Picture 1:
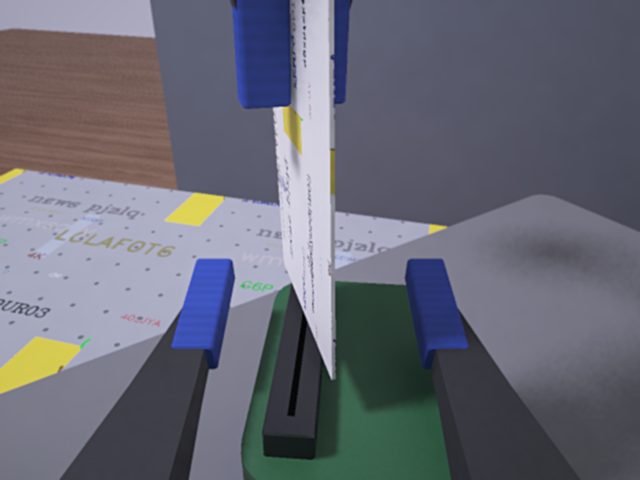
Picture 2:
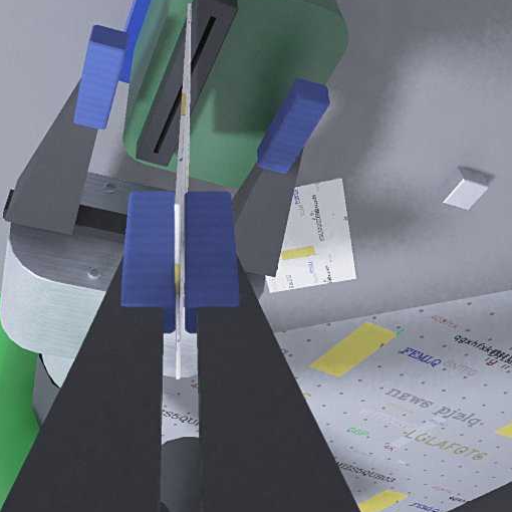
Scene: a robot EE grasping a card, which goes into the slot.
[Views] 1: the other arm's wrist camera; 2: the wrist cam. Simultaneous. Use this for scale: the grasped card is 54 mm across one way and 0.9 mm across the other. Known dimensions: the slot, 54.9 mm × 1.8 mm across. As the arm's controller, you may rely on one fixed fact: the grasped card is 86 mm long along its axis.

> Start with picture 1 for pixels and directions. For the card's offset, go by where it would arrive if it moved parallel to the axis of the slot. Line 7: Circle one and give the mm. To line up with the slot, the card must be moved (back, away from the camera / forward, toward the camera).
Forward, toward the camera, 5 mm

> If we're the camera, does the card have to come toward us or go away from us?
toward us

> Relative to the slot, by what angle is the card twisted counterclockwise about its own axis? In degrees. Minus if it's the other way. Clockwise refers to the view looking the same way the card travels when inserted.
20

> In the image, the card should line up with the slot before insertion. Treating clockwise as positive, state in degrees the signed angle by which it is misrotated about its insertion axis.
-20°

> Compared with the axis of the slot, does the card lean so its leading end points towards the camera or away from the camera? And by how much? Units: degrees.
1° towards

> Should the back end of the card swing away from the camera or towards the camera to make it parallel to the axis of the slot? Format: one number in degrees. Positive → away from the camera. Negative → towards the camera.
-1

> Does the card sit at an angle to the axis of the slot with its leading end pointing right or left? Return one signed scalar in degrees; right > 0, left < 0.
2

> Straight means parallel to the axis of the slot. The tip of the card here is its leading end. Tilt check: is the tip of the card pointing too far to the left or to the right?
right
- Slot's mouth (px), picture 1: [302, 335]
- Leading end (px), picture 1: [305, 311]
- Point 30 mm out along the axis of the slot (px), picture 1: [302, 244]
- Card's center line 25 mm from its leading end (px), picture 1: [302, 235]
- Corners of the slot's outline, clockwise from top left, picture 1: [307, 278], [313, 279], [295, 414], [287, 414]
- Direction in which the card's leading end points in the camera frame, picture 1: [0.02, 0.86, 0.50]
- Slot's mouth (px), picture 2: [182, 90]
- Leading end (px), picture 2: [188, 85]
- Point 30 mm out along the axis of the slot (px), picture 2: [181, 148]
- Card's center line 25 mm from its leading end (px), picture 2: [186, 131]
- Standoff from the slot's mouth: 4 mm
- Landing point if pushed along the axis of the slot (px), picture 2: [188, 78]
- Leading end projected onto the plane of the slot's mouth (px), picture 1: [305, 323]

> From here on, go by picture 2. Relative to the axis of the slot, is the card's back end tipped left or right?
Left
